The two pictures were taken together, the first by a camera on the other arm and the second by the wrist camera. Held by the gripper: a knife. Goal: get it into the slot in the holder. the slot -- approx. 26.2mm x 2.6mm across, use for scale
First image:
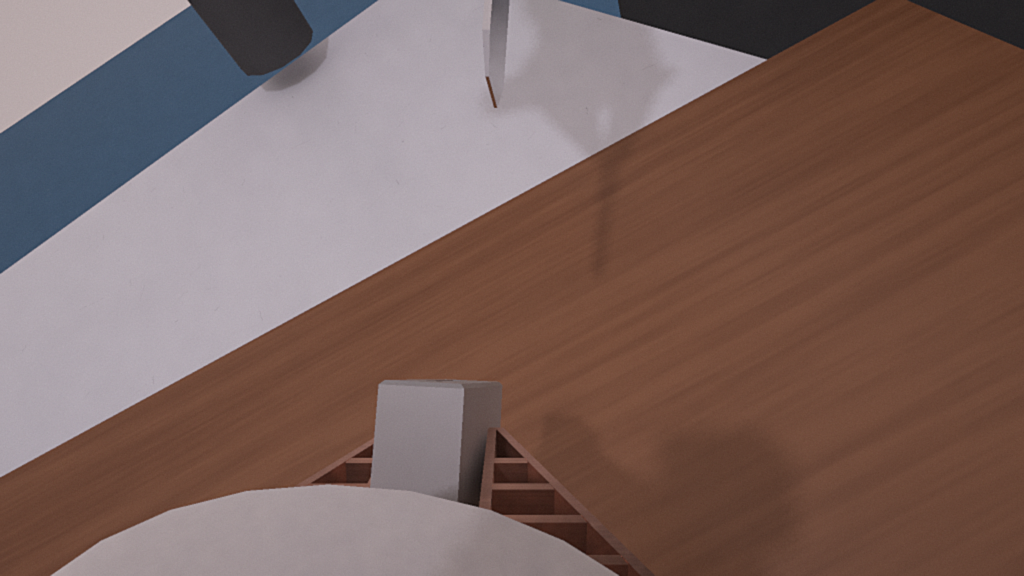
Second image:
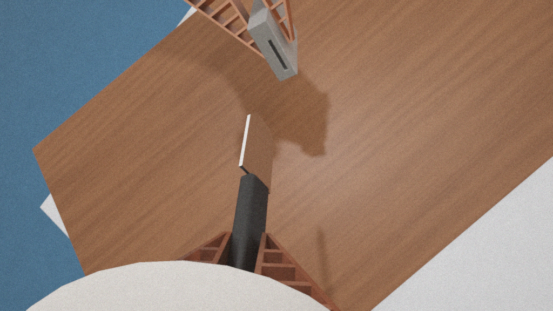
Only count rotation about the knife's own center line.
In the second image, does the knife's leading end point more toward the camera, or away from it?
Away
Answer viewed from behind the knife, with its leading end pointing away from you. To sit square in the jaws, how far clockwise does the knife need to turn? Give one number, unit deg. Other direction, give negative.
+29.7
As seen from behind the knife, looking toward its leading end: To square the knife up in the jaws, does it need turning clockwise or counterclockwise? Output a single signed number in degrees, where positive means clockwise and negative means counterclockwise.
+29.7
